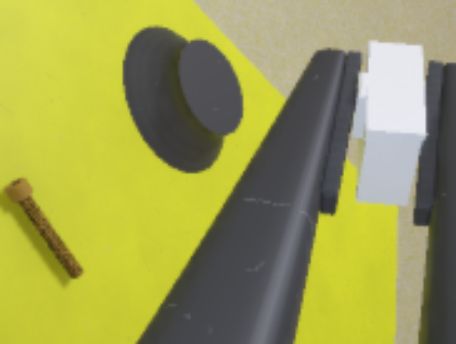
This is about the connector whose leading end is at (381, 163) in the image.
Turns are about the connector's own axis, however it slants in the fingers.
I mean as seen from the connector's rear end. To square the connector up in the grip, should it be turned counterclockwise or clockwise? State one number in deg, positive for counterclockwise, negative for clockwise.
-5
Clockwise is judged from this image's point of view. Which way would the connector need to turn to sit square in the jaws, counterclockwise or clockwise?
clockwise
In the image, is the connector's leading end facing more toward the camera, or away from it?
away
